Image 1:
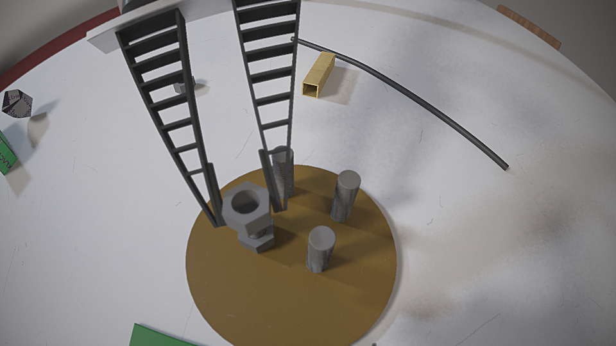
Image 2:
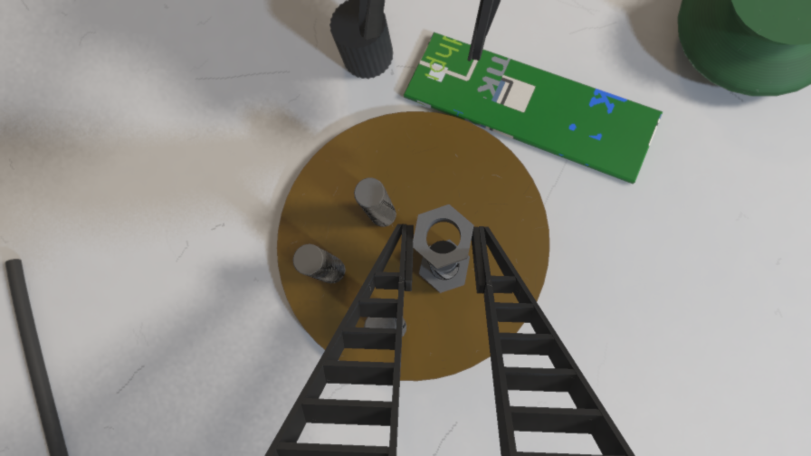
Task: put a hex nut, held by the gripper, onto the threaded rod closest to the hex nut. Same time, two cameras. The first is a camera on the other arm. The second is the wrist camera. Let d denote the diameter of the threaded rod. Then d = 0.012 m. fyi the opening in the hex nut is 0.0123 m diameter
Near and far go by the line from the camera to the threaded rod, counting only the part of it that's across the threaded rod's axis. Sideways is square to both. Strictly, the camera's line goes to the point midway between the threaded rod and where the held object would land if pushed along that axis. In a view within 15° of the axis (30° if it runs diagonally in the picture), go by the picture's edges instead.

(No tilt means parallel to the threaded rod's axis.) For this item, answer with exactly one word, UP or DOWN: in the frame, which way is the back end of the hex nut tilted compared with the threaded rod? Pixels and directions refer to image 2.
DOWN

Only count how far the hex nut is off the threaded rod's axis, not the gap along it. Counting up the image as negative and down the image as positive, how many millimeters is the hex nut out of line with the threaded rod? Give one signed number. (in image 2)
-6 mm
